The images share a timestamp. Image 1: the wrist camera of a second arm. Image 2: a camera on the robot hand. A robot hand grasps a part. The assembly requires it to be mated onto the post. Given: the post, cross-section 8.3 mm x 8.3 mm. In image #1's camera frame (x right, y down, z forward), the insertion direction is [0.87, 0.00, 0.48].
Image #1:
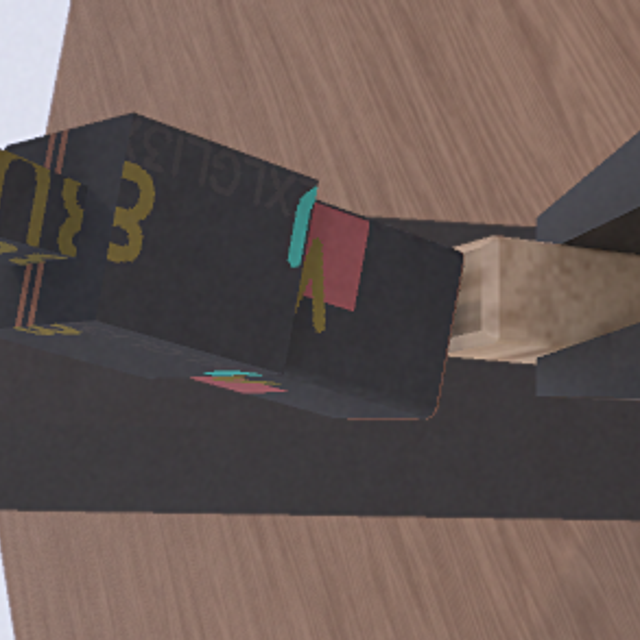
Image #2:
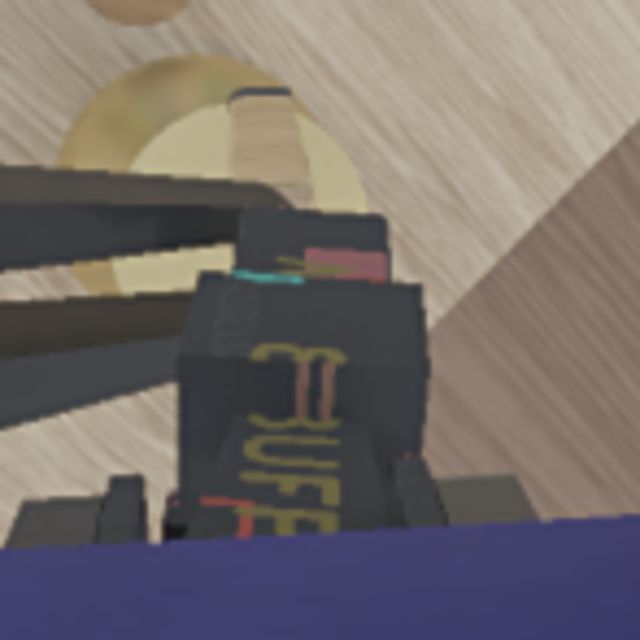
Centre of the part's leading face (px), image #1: (397, 338)
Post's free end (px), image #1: (455, 295)
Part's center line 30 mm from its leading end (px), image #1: (74, 236)
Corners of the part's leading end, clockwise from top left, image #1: (359, 262), (469, 250), (438, 419), (331, 419)
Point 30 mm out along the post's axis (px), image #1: (115, 258)
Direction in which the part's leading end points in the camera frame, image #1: [0.82, 0.15, 0.55]
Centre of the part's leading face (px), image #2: (312, 276)
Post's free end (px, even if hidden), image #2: (282, 303)
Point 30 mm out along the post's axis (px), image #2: (294, 404)
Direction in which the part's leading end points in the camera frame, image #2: [0.06, -0.46, 0.89]
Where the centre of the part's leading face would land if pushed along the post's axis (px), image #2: (311, 267)
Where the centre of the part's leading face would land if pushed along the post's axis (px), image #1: (433, 341)
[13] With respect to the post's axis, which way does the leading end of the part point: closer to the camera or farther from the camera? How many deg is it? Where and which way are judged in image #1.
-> Farther, 3°
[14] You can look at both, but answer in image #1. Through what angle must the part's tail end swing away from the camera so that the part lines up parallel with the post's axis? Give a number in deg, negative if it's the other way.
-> 3
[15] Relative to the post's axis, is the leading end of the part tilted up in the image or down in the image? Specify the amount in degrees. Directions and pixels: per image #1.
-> Down, 9°
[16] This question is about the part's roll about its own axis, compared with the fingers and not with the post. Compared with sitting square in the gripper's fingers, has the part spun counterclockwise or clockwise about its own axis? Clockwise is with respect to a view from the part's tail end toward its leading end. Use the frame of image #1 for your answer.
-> Clockwise
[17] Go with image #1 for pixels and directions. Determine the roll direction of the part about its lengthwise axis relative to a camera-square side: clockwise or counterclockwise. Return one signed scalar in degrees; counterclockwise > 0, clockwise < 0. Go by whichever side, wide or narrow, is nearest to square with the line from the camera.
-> 13
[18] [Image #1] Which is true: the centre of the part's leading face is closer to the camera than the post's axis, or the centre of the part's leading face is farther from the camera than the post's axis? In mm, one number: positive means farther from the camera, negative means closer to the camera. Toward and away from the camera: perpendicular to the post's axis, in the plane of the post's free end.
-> 2.0
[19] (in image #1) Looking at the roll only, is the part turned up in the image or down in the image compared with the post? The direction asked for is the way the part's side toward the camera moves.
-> Down
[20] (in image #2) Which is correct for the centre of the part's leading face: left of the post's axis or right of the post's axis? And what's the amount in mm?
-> Right, 2.6 mm
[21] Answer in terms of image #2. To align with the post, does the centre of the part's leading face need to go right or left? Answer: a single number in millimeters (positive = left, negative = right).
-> 2.6
